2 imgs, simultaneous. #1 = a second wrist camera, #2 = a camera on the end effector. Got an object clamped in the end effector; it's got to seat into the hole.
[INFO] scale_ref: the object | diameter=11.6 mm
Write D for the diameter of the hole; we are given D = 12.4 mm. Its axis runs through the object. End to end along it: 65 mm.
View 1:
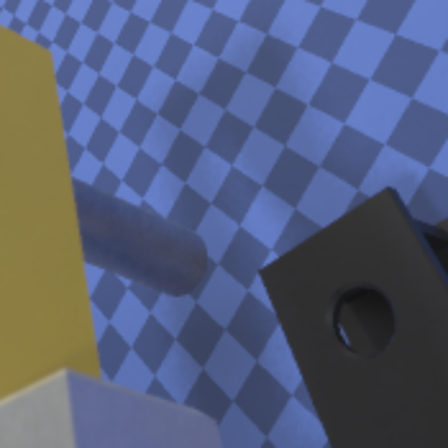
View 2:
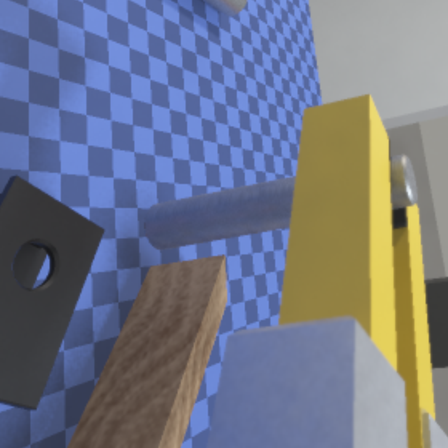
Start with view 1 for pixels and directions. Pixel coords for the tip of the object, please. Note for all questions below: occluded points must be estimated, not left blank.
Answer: (182, 263)

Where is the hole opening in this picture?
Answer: (359, 319)

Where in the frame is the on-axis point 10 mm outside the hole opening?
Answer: (324, 309)

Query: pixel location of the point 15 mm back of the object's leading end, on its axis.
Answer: (118, 236)

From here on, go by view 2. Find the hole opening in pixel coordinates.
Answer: (37, 264)

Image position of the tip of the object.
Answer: (157, 227)

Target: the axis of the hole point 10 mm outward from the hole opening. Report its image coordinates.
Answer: (64, 259)

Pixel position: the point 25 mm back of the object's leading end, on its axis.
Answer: (248, 210)

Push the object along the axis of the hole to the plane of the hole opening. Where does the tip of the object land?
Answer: (35, 250)

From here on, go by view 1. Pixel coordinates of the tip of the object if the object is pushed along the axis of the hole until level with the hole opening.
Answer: (341, 309)

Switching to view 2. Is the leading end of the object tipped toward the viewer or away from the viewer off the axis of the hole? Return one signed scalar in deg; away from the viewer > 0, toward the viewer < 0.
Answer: -5

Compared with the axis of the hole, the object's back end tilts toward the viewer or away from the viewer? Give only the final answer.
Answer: Away

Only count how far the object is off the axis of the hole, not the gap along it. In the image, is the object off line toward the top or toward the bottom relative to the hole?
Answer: Toward the top
